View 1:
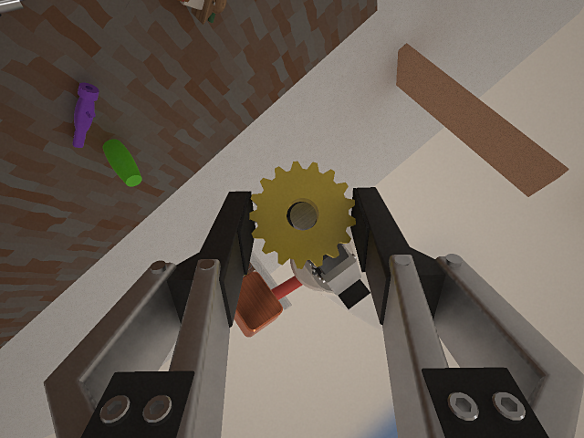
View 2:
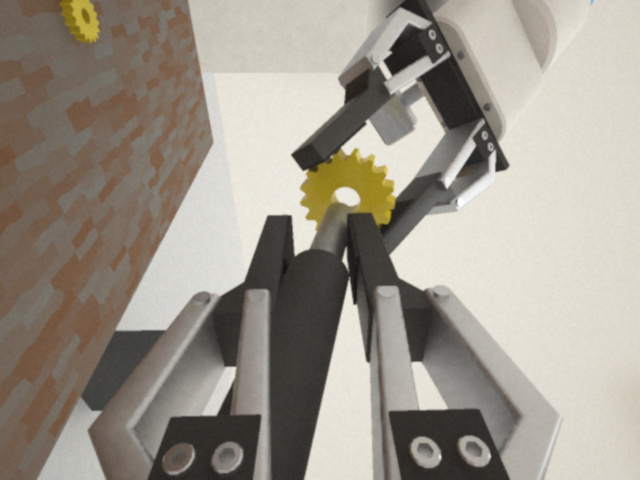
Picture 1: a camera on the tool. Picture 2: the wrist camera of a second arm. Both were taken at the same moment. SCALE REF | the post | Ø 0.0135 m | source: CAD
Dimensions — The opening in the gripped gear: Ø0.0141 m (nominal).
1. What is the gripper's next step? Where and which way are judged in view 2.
Move the gripped gear 2.0 mm to the far side. Then guide it straight on.
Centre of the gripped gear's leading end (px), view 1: (301, 216)
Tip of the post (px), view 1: (303, 215)
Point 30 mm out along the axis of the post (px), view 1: (303, 207)
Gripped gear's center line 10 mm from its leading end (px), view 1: (302, 214)
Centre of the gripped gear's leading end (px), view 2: (345, 201)
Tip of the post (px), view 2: (339, 215)
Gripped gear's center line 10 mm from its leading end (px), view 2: (348, 193)
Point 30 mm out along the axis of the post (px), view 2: (348, 190)
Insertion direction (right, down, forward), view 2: [-0.20, 0.51, -0.84]
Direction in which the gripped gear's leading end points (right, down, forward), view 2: [-0.23, 0.47, -0.85]
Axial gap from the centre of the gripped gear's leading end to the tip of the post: 12.5 mm
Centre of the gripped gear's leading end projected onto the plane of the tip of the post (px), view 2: (341, 212)
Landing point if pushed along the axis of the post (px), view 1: (301, 219)
